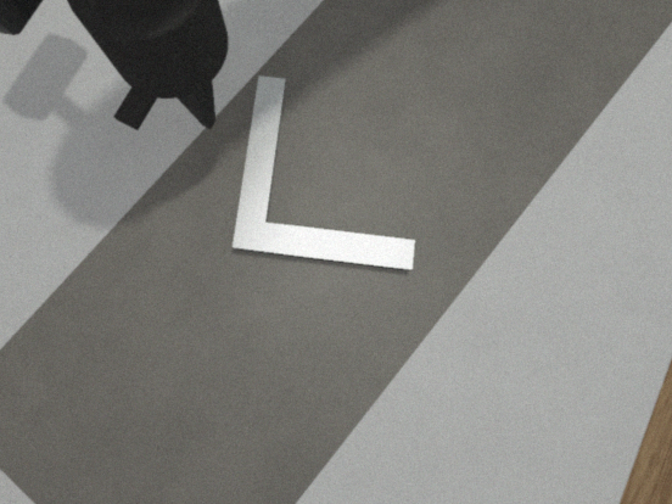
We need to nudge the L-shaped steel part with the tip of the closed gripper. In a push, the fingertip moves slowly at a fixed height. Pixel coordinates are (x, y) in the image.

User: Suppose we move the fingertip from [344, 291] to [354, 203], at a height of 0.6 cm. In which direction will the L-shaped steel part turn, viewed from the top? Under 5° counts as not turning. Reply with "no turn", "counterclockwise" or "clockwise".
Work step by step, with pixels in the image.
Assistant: In the image, it goes mostly up.
The center of mass is at [294, 200].
The push's line passes right of the center of mass.
Pushing up, right of the center of mass, turns it counterclockwise.
Answer: counterclockwise
